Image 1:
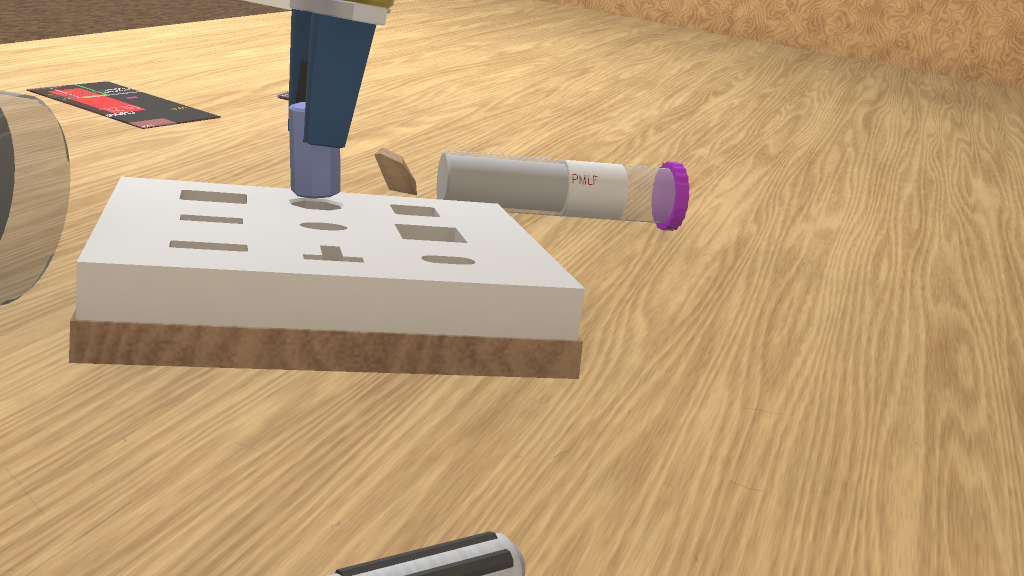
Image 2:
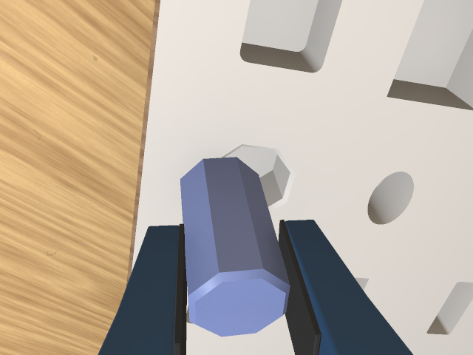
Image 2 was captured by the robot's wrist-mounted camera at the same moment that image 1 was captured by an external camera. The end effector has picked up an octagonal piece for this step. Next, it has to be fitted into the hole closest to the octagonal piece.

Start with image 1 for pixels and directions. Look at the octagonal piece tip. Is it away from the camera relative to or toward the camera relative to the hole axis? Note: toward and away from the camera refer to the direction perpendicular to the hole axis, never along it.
Away
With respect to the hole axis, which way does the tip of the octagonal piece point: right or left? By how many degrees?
Right, 5 deg
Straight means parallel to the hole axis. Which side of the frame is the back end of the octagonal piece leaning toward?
Left
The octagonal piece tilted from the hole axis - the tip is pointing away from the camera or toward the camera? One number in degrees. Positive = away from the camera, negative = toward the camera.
3
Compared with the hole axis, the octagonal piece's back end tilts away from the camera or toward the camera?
Toward
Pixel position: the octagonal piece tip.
(315, 193)
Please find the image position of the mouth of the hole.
(316, 203)
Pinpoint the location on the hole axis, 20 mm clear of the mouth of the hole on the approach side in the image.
(320, 152)
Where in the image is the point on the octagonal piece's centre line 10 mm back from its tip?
(315, 167)
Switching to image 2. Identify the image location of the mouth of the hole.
(250, 183)
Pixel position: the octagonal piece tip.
(219, 186)
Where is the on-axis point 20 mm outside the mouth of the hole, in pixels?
(263, 236)
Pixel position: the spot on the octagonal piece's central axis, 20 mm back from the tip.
(230, 249)
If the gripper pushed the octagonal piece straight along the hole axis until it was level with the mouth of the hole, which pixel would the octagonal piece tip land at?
(218, 180)
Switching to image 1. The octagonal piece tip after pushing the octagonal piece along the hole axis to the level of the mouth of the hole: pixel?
(315, 199)
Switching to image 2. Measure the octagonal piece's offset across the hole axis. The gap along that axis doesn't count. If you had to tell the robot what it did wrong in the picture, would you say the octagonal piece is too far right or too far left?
I'd say it's too far left.
